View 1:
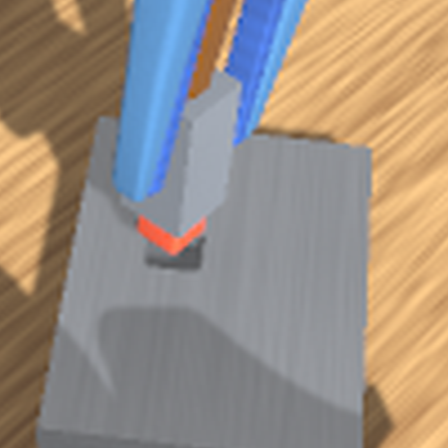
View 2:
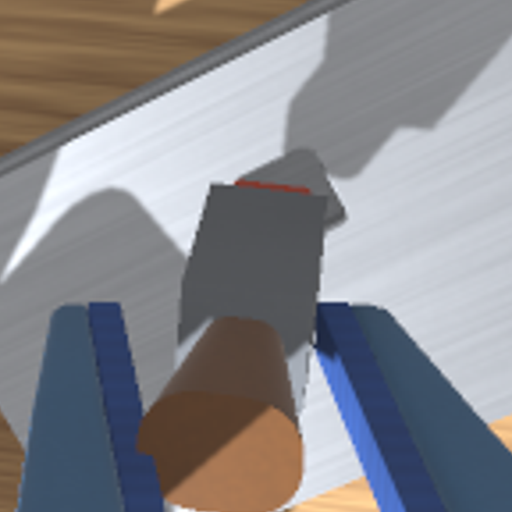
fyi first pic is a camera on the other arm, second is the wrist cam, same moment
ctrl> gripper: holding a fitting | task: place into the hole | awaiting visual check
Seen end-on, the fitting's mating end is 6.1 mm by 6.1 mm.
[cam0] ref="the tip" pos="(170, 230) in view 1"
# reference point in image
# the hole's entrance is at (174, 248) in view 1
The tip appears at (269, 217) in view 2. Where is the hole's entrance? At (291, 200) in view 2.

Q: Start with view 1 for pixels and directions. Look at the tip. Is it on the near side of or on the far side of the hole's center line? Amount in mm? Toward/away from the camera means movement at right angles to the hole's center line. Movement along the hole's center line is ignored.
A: near side, 1.3 mm
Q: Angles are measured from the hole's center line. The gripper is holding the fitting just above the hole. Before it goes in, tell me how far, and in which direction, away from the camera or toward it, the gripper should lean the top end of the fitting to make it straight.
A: 2 degrees, away from the camera
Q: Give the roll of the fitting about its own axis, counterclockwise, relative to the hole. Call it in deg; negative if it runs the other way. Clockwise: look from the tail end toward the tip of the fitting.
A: -33
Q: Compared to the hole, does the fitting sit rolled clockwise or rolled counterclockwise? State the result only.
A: clockwise
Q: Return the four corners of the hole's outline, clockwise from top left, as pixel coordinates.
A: (150, 226), (204, 232), (199, 270), (144, 264)
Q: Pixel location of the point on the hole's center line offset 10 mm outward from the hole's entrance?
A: (179, 188)
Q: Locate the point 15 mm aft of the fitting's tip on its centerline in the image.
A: (180, 140)
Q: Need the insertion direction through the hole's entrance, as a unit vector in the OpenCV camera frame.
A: [-0.05, 0.67, 0.74]
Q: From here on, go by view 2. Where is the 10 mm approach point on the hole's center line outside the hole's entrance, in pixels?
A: (285, 244)
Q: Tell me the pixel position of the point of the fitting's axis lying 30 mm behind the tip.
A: (233, 389)
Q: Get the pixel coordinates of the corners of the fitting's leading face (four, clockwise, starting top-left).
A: (234, 177), (312, 186), (305, 258), (228, 248)
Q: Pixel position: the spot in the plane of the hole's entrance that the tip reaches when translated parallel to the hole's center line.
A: (272, 200)
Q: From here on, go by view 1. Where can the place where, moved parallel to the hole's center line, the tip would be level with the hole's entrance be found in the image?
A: (167, 255)
